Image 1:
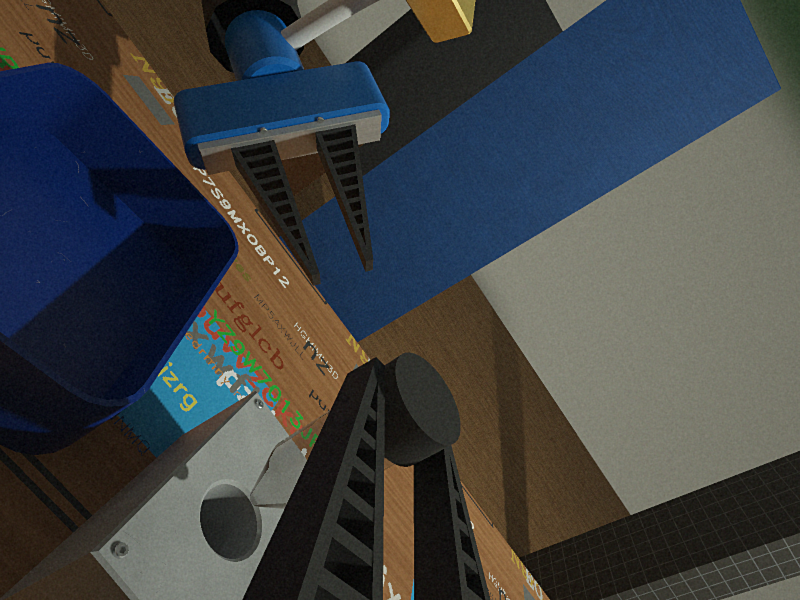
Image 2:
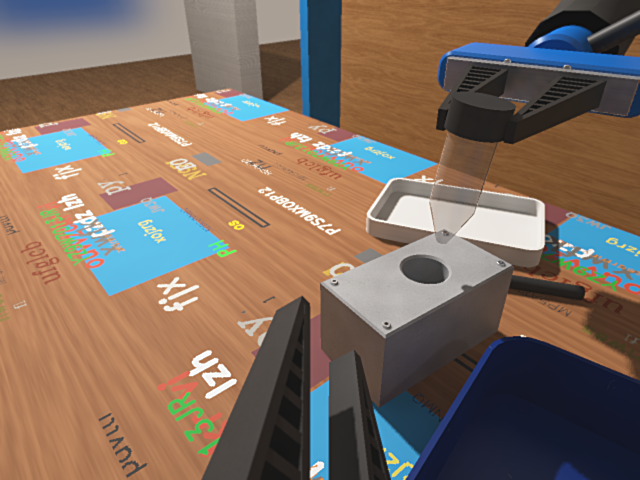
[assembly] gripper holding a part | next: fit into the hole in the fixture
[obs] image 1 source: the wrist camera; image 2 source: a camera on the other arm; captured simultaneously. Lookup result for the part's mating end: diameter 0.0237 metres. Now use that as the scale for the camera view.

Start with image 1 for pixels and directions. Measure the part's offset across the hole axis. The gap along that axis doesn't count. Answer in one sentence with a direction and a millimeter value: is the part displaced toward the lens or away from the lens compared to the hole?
It is displaced 6.0 mm toward the lens.
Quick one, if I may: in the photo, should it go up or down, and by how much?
Down, 2.5 mm
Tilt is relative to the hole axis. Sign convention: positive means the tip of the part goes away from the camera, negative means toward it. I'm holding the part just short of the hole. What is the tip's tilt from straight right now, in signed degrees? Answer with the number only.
6
